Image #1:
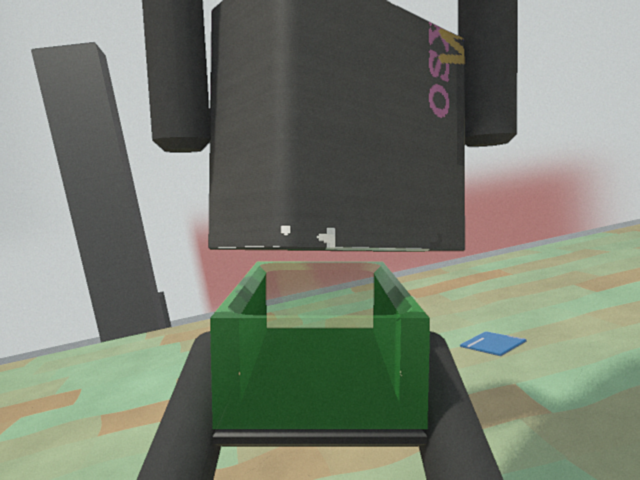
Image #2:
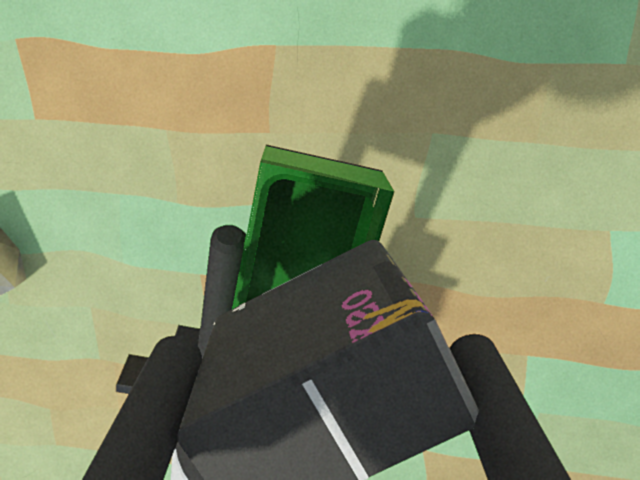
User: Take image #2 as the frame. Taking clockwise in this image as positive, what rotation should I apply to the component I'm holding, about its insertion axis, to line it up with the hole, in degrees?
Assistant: -50.5°
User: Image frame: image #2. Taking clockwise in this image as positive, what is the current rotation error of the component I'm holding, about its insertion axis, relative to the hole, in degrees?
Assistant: +50.5°
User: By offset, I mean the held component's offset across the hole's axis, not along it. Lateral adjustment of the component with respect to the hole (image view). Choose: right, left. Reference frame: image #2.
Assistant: Left
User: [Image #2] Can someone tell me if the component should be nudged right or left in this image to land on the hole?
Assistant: It should be nudged left.
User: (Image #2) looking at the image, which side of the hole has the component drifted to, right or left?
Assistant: right
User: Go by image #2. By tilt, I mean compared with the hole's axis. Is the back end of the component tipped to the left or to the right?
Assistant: right
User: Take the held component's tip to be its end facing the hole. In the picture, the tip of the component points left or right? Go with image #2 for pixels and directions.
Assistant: left
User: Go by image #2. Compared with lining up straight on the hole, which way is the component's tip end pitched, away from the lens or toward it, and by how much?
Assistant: Away from the lens, 7.8°
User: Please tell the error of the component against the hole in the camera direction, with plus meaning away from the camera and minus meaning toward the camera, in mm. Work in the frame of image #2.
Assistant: +9.0 mm
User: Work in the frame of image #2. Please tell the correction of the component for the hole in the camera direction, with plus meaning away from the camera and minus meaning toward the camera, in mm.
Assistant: -9.0 mm
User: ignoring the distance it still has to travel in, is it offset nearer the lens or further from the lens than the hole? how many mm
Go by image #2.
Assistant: further from the lens, 9.0 mm
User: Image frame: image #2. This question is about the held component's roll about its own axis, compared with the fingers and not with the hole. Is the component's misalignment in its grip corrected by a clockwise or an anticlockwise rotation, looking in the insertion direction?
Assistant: Clockwise
